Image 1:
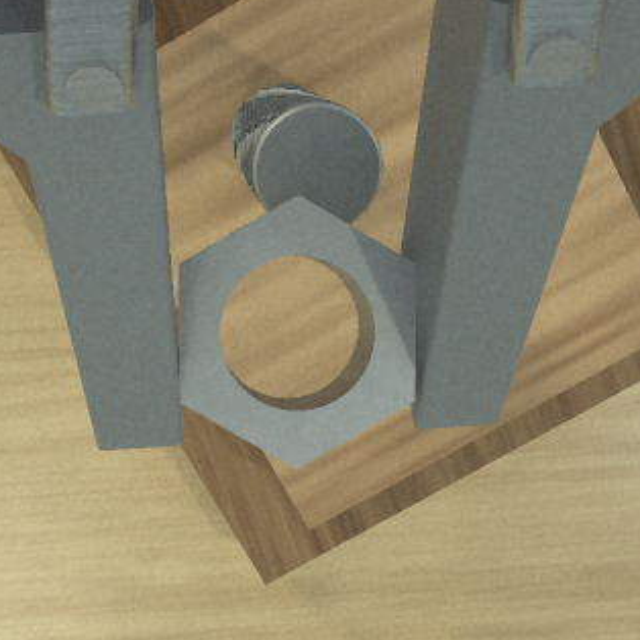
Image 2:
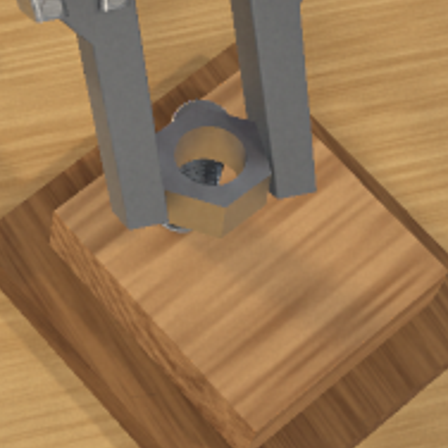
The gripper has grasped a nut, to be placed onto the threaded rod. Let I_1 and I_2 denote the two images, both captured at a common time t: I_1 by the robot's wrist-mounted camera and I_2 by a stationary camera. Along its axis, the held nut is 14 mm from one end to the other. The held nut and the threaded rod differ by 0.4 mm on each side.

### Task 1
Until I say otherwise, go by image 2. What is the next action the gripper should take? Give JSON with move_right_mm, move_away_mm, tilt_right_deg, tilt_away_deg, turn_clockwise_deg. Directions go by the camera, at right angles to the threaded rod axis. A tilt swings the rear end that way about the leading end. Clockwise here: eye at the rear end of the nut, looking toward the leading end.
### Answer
{"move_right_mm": -4.8, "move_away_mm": 17.6, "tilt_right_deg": 5, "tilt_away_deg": -8, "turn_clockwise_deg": 0}
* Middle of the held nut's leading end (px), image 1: [287, 327]
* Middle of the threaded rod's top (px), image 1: [318, 170]
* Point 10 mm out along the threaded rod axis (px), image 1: [328, 179]
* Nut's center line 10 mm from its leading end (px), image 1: [294, 331]
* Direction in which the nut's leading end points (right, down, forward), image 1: [-0.03, -0.11, 0.99]
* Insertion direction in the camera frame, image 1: [-0.04, -0.28, 0.96]
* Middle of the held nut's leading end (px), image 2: [205, 187]
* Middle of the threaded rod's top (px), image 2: [202, 126]
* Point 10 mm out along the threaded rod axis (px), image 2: [207, 108]
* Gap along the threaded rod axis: 4.0 mm
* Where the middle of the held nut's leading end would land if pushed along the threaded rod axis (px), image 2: [203, 194]
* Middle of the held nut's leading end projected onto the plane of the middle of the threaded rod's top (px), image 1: [284, 319]
